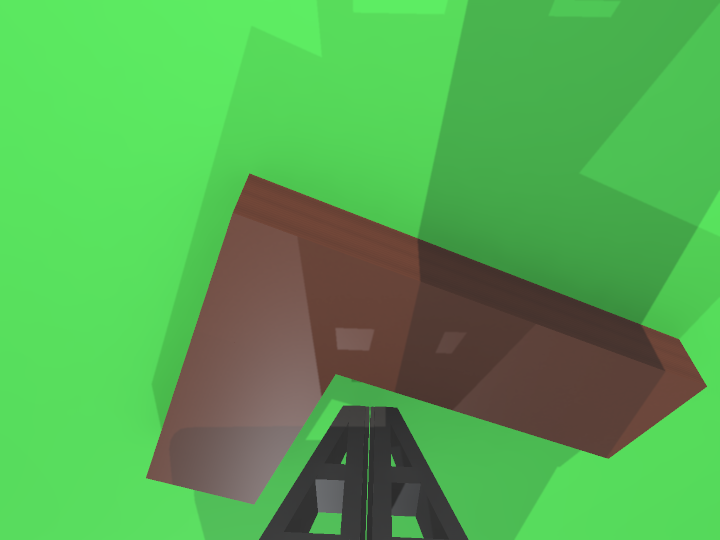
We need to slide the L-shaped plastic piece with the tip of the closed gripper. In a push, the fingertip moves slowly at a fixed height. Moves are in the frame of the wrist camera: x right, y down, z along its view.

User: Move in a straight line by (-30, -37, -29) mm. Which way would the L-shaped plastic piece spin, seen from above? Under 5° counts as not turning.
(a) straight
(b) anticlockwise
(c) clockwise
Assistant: c

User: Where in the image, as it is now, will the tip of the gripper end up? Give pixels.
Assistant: (202, 249)
